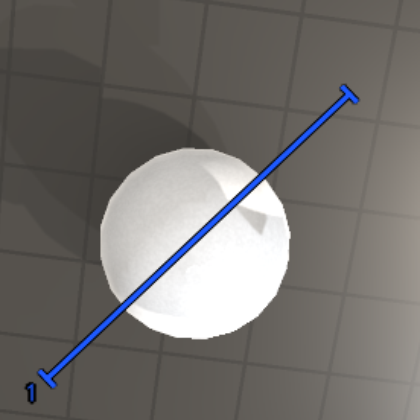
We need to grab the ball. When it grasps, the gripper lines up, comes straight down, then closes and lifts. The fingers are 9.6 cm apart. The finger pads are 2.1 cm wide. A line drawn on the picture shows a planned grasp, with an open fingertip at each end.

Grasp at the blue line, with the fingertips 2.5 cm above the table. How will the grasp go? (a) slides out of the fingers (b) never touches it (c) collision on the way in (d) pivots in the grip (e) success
e
